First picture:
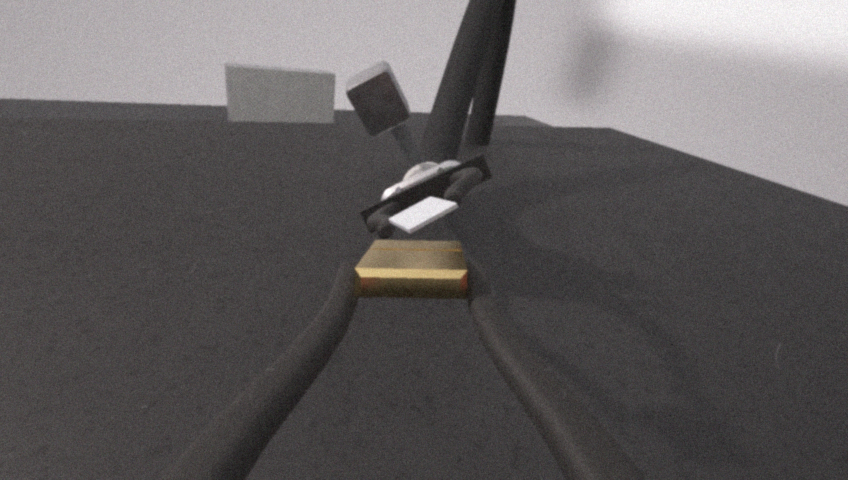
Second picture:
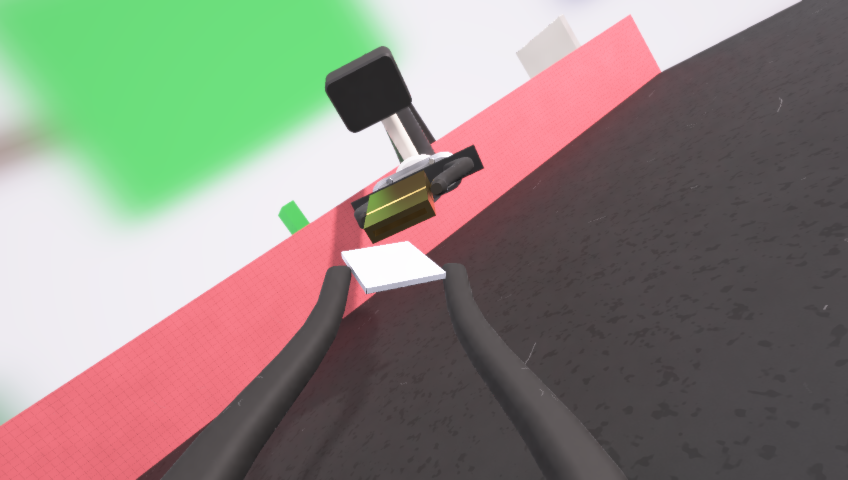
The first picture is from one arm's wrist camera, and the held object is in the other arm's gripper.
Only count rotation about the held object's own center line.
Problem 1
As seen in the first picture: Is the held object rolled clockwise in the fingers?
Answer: Yes
